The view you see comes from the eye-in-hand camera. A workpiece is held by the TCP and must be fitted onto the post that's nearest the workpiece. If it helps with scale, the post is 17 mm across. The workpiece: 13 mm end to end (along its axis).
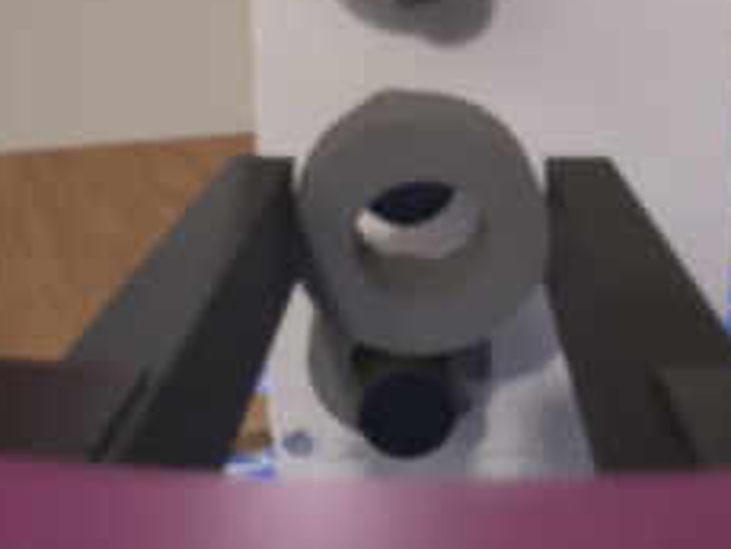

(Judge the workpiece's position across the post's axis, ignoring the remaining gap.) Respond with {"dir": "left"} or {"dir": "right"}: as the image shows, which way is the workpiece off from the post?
{"dir": "right"}
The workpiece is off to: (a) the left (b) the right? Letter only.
b
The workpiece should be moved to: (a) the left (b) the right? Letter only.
a
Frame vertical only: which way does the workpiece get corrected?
Toward the top
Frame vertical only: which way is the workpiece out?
Toward the bottom
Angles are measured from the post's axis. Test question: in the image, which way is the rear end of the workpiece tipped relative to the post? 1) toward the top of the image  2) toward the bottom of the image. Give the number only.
2
